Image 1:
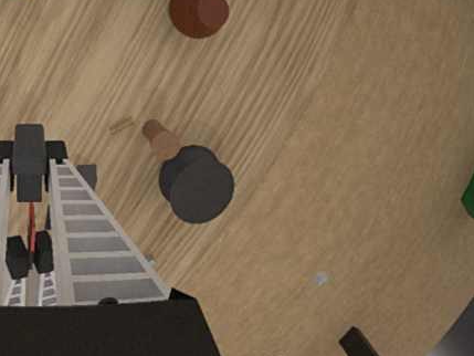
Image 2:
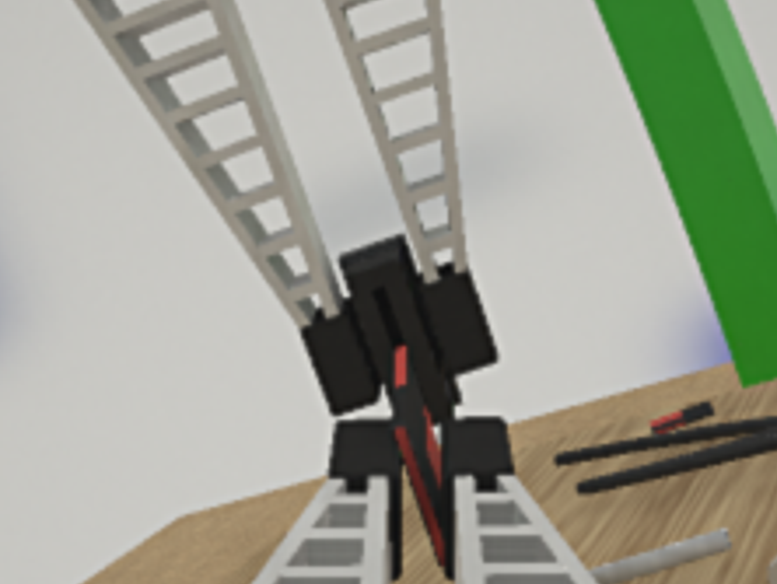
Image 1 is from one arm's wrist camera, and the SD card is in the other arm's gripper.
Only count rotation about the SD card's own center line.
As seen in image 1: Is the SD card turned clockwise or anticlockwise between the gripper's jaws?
Clockwise

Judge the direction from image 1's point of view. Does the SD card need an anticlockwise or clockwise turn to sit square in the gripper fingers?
Anticlockwise

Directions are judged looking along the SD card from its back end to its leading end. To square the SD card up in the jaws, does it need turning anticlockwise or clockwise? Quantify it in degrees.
16° clockwise

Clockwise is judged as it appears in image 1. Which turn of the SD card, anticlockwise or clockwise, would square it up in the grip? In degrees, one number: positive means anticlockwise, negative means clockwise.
16
